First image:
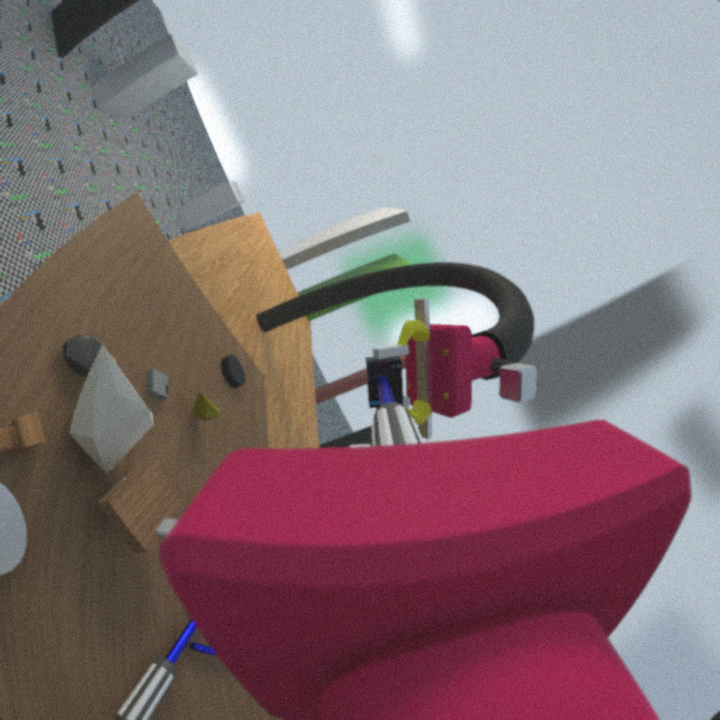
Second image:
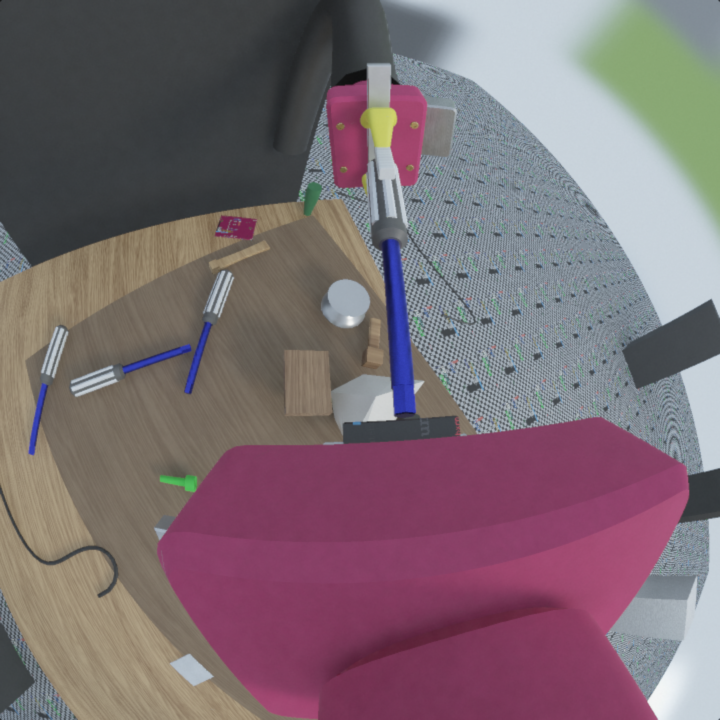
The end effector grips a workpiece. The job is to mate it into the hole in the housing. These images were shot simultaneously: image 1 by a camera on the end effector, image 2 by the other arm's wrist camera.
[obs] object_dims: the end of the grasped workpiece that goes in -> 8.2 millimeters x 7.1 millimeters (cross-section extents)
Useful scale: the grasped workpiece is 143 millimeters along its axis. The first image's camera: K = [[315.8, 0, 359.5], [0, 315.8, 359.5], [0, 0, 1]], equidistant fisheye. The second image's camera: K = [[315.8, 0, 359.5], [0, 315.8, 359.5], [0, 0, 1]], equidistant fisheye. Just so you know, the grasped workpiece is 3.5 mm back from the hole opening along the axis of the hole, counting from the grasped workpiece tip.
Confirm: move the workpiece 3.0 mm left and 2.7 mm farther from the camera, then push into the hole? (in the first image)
No. Swing the workpiece's rear end 2.0° farther from the camera, pivoting on its tip. Then make that move, and guide it straight in.
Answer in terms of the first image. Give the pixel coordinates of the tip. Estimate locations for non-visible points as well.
[382, 381]
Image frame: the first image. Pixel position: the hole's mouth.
[379, 385]
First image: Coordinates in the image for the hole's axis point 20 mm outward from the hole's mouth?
[381, 392]
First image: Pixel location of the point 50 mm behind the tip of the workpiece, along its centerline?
[387, 401]
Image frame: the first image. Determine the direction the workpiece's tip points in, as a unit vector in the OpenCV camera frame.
[0.02, -0.15, 0.99]
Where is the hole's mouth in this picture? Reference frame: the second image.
[394, 427]
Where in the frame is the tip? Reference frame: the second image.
[404, 415]
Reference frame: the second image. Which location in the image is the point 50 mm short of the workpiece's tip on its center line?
[395, 291]
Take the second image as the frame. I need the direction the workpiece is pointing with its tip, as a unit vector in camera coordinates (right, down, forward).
[0.02, 0.92, -0.39]
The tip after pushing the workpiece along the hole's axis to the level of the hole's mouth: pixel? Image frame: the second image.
[405, 426]
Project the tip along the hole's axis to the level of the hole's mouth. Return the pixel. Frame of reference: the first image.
[382, 380]
